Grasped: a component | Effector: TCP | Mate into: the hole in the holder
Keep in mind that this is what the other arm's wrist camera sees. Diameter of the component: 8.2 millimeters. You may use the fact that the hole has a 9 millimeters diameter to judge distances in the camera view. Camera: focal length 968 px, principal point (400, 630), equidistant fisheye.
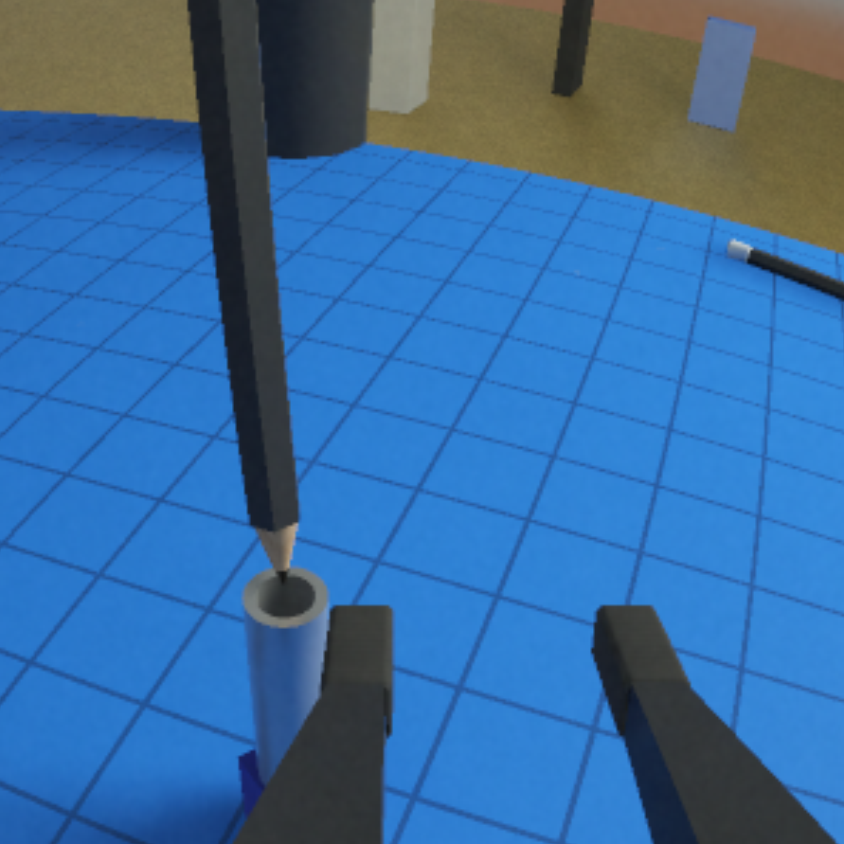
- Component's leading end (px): (283, 582)
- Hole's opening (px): (285, 595)
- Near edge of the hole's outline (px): (286, 617)
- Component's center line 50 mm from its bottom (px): (246, 265)
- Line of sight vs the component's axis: 50°
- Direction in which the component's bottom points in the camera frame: [0.02, 0.73, 0.68]
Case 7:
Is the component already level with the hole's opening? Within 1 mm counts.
Yes
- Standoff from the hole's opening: 0.2 mm
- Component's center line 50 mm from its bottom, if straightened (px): (275, 277)
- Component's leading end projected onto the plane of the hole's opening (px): (283, 583)
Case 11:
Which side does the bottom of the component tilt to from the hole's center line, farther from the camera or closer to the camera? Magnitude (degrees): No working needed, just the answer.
Closer, 5°
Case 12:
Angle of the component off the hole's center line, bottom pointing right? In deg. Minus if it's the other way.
4
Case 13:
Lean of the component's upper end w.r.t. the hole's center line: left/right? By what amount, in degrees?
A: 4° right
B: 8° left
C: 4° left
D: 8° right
C
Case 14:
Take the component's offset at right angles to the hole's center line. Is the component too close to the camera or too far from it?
Too far
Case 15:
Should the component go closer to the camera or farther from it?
Closer
